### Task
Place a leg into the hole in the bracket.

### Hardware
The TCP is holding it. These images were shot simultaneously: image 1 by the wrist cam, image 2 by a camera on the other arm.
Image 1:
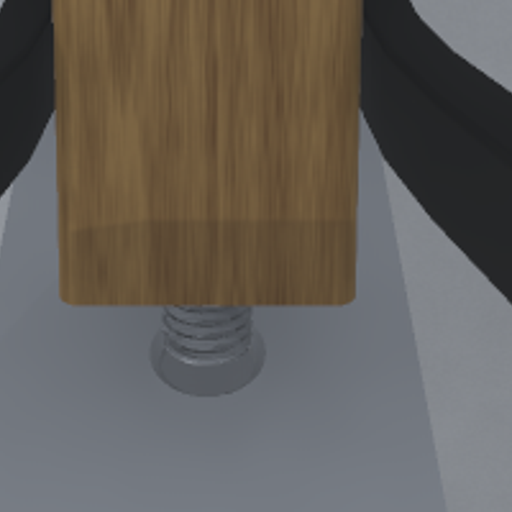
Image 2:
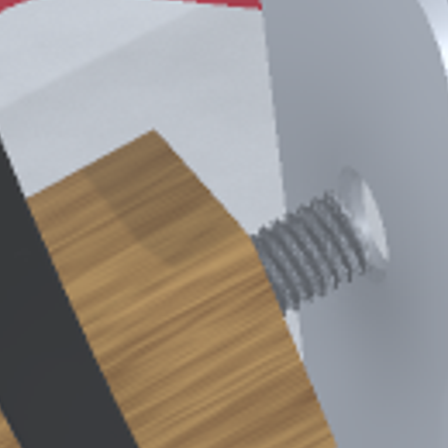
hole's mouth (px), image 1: (207,351)
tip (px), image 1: (207,342)
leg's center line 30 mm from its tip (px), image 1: (207,88)
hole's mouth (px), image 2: (361,225)
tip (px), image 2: (351,229)
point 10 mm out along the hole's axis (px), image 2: (276,251)
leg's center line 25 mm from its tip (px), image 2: (146,341)
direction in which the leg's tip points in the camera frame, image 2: [0.87, -0.49, 0.10]
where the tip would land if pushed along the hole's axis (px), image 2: (361,226)
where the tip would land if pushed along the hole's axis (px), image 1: (207,351)
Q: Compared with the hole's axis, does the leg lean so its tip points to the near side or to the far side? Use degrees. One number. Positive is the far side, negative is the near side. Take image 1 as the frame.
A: -13.6
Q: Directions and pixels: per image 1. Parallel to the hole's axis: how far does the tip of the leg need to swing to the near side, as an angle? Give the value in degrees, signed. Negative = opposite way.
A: -13.6
